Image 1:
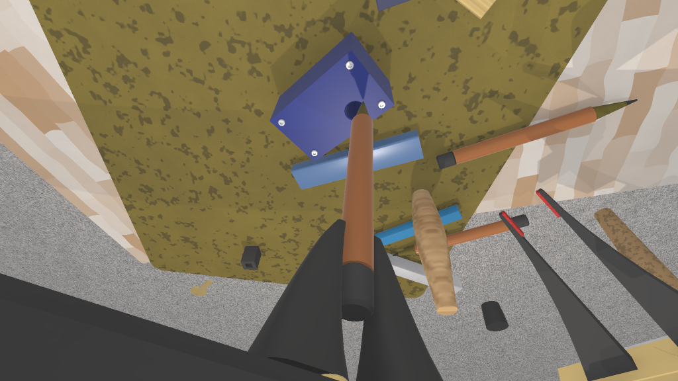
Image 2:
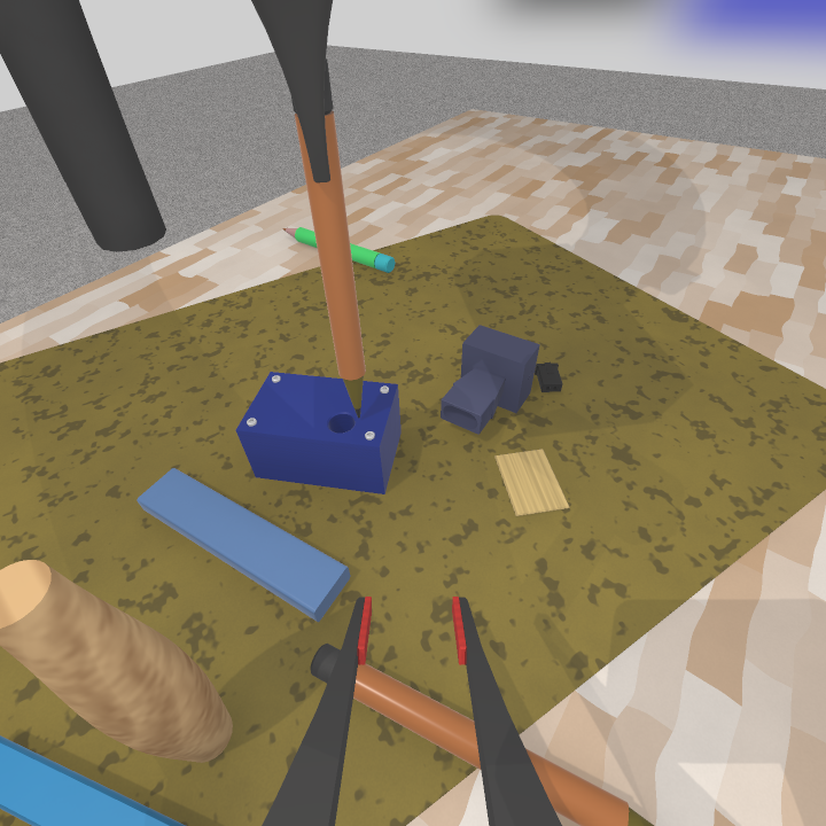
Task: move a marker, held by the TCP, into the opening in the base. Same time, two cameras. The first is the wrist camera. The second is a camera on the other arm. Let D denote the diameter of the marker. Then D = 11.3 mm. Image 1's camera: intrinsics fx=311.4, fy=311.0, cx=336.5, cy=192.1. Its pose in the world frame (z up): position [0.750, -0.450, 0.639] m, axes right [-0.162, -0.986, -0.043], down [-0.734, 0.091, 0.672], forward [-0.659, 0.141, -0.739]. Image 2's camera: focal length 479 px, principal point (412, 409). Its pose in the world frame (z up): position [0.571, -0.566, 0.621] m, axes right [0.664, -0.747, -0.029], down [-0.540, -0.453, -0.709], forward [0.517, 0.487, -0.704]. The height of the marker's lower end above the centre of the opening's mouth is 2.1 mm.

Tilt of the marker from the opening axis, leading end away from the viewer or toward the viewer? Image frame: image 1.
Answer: away
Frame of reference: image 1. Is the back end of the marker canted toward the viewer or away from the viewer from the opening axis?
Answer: toward
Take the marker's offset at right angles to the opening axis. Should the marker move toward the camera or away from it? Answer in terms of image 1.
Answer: away
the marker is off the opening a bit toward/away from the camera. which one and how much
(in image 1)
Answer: toward, 7 mm
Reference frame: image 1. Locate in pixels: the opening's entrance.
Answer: (355, 111)
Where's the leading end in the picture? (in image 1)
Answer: (363, 102)
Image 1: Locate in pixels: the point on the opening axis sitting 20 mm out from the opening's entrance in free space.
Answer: (355, 128)
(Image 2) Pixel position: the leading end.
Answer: (359, 417)
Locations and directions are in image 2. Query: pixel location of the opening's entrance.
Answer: (341, 422)
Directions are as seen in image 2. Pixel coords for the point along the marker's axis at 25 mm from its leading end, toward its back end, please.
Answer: (352, 373)
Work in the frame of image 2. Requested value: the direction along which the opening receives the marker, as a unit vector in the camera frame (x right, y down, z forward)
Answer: [0.03, 0.71, 0.70]
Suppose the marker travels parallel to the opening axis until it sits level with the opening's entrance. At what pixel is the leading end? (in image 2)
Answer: (359, 420)
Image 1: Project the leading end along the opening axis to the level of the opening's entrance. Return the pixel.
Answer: (363, 100)
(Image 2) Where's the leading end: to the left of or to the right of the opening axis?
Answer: right
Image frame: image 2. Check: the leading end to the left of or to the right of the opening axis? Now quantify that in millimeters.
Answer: 8 mm right
